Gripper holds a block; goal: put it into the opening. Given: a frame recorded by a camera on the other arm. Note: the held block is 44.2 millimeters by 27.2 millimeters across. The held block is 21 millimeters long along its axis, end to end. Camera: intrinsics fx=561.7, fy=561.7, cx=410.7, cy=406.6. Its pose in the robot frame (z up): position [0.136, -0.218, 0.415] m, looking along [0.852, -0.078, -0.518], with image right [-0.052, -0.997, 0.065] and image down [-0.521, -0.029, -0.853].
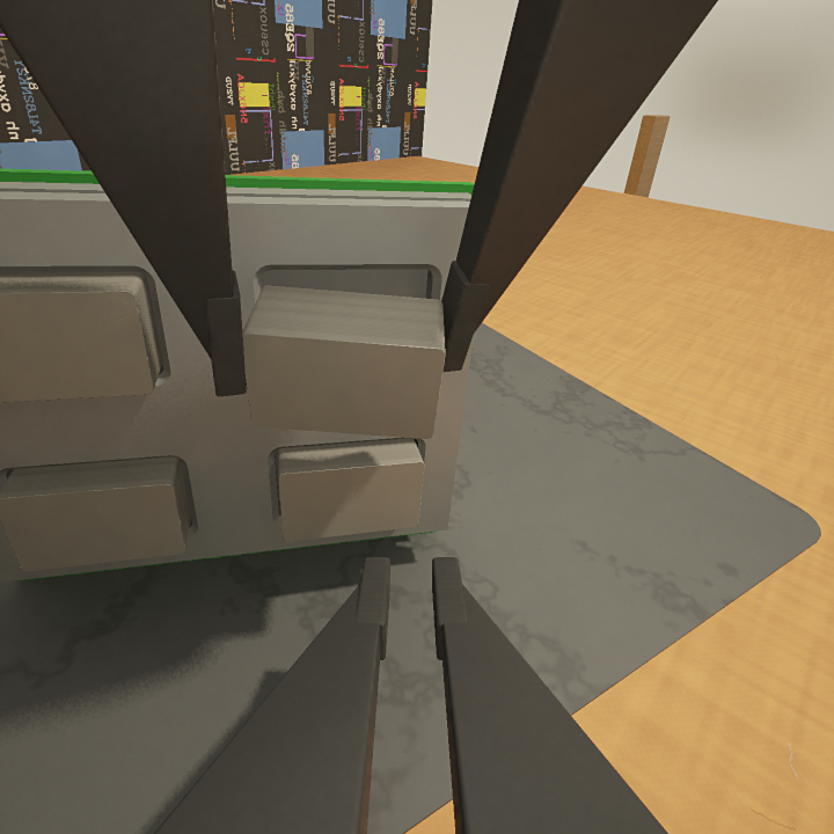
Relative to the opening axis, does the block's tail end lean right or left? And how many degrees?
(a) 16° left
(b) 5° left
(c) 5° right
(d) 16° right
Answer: a
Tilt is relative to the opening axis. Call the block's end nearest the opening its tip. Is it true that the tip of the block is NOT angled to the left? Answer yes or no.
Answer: yes
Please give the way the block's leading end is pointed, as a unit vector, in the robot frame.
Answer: [0.99, -0.06, 0.16]
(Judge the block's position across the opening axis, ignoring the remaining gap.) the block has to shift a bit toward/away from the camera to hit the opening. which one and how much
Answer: away, 1 mm
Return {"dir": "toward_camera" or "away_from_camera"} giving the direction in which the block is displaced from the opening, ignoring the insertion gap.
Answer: {"dir": "toward_camera"}
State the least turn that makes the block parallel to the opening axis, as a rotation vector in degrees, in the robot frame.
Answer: [-2, 9, 13]
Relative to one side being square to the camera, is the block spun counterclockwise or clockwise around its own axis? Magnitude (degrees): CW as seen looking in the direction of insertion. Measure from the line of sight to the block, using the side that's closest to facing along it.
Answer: Counterclockwise, 7°
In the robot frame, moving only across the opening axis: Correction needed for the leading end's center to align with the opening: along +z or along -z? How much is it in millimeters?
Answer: 0 mm
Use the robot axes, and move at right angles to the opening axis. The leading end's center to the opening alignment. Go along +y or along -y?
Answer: -y
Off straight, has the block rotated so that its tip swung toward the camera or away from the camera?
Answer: Toward the camera
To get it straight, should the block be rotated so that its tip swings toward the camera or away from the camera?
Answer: Away from the camera
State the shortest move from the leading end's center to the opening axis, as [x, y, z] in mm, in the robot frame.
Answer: [0.2, -1.2, -0.4]
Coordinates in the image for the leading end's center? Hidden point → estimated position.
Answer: (352, 339)
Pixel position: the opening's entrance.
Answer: (350, 323)
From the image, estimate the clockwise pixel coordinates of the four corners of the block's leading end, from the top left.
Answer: (260, 284), (443, 299), (431, 386), (269, 374)
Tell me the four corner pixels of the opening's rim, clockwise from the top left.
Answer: (260, 272), (435, 271), (427, 366), (268, 373)
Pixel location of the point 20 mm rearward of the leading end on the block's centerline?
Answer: (343, 387)
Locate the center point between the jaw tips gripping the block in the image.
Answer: (344, 370)
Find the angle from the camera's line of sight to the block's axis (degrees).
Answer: 34°
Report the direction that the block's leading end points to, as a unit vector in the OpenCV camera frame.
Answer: [0.02, -0.65, 0.76]
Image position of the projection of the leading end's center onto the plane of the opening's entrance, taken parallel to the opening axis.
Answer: (346, 322)
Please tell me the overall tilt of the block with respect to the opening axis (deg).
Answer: 16°
